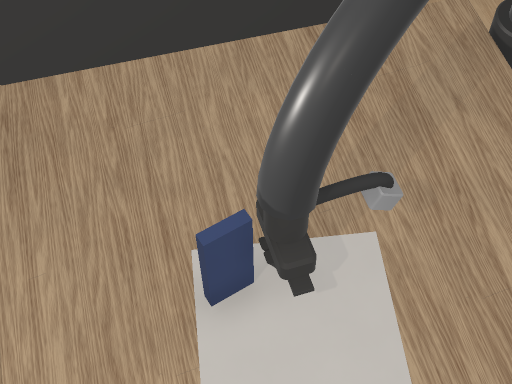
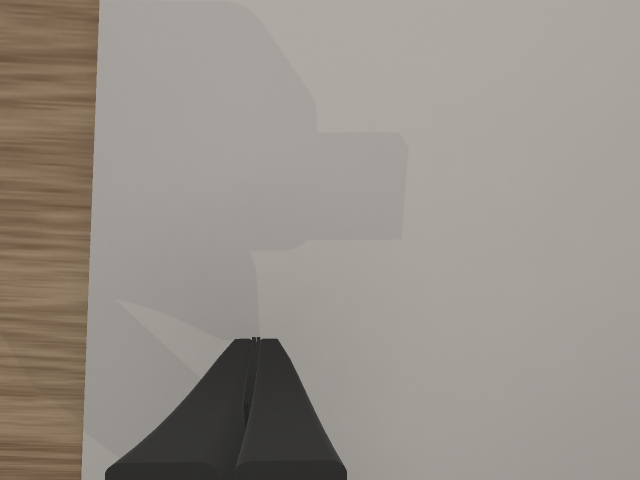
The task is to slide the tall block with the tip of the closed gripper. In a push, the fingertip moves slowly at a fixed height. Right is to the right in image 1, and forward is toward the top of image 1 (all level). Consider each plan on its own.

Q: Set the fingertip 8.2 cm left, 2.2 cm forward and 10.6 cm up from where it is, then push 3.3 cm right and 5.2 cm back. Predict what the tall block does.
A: It starts to tip over.

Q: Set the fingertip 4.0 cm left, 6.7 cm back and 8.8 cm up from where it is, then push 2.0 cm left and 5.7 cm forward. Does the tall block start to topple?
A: Yes

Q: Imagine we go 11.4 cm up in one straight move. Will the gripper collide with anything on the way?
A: No.
